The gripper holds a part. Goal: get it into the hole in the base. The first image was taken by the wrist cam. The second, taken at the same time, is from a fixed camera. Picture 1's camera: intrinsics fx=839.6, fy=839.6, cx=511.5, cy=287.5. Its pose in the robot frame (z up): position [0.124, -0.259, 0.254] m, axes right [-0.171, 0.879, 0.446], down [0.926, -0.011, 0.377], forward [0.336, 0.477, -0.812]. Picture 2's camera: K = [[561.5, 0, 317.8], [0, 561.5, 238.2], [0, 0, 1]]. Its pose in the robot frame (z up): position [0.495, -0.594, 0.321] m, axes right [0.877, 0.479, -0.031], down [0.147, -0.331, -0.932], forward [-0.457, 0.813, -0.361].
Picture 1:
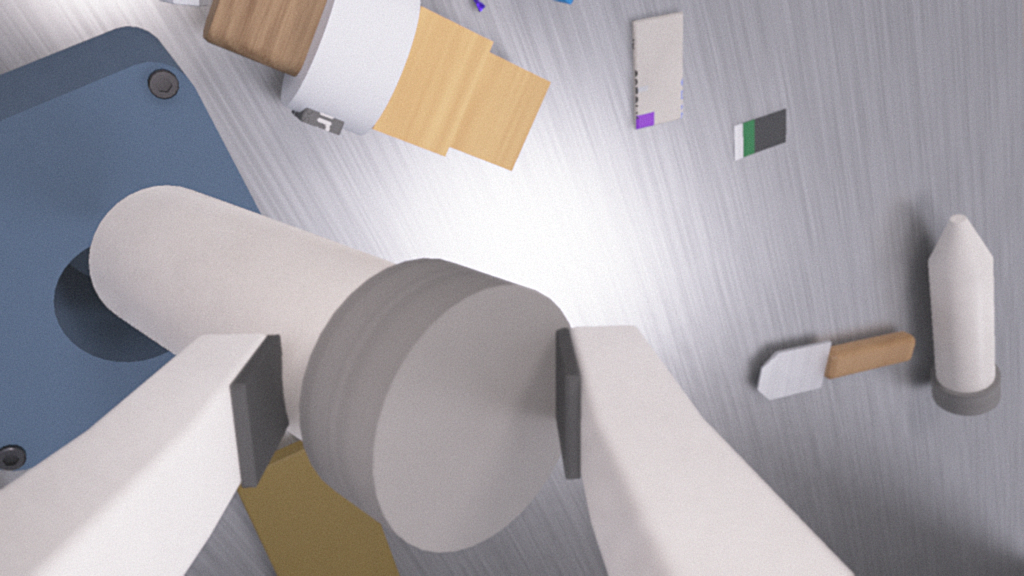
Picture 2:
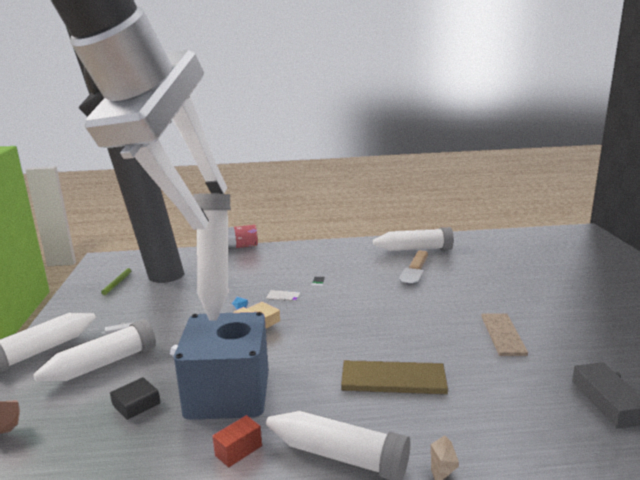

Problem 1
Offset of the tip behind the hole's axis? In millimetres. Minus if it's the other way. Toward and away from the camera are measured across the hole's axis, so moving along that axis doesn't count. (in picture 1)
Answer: -19.7
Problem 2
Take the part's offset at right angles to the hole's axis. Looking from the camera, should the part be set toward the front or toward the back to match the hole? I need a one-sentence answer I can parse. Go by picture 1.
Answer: It should be set toward the back.
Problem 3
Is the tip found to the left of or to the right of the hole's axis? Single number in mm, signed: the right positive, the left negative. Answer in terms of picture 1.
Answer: -0.5
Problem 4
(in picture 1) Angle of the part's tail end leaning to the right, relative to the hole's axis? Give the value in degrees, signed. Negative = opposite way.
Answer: +18
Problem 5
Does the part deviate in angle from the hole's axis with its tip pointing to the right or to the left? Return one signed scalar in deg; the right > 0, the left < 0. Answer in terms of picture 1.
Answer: -18
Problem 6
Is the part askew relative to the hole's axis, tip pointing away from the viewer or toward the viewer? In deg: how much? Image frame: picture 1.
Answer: away, 4 degrees
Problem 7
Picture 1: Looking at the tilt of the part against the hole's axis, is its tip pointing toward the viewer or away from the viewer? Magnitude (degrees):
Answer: away, 4 degrees
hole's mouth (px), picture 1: (131, 300)
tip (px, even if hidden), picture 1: (115, 232)
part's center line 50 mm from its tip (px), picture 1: (228, 289)
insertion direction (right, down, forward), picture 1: [-0.45, -0.38, 0.81]
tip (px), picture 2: (213, 320)
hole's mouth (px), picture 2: (233, 330)
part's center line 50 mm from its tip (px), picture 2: (212, 265)
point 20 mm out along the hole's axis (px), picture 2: (231, 311)
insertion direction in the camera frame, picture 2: [0.03, 0.93, 0.36]
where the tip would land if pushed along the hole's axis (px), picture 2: (214, 327)
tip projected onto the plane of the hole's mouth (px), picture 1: (113, 219)
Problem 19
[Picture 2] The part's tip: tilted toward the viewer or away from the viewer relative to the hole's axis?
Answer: toward
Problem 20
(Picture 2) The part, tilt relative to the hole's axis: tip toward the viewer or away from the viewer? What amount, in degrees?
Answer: toward, 18 degrees
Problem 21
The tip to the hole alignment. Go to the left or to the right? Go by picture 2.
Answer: right
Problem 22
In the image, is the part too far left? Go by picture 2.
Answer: Yes
